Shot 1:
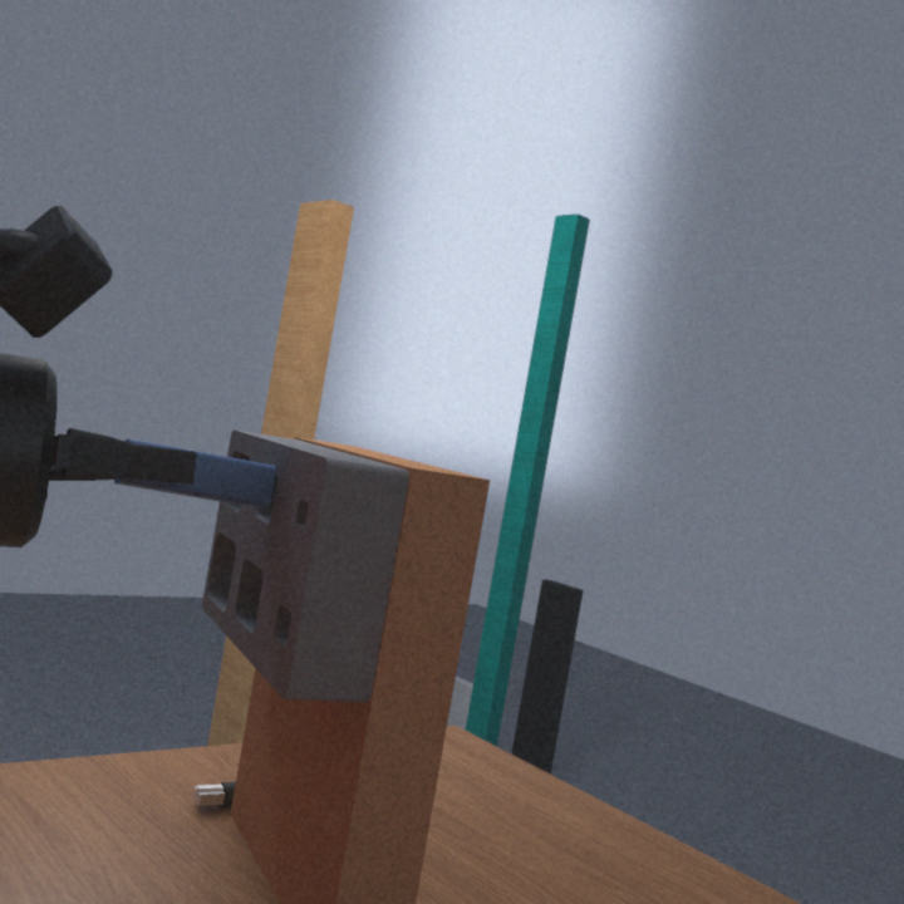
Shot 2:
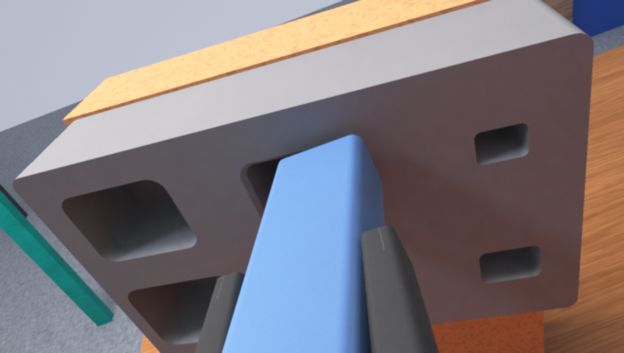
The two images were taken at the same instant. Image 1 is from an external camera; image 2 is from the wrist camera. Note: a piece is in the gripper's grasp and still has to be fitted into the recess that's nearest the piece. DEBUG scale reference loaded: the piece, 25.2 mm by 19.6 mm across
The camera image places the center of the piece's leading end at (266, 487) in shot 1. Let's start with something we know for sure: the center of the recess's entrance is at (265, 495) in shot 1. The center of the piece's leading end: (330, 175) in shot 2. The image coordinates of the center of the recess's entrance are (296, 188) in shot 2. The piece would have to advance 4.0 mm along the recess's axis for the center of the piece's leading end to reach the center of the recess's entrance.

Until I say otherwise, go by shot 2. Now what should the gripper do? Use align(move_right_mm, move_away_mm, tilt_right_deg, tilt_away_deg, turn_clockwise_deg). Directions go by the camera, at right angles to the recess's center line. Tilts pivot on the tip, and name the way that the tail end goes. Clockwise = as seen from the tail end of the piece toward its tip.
align(-9.2, 9.1, 2, 1, 8)
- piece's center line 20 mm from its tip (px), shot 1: (224, 479)
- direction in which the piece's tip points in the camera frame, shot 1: [0.89, 0.19, 0.42]
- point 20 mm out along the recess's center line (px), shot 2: (290, 235)
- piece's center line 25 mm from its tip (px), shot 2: (323, 235)
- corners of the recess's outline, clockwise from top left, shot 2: (241, 169), (330, 149), (350, 206), (267, 222)
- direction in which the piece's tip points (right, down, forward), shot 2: [0.10, -0.57, 0.81]
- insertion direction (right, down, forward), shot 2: [0.06, -0.60, 0.80]
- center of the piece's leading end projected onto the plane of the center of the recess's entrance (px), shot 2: (330, 166)
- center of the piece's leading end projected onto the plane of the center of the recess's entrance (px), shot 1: (274, 488)
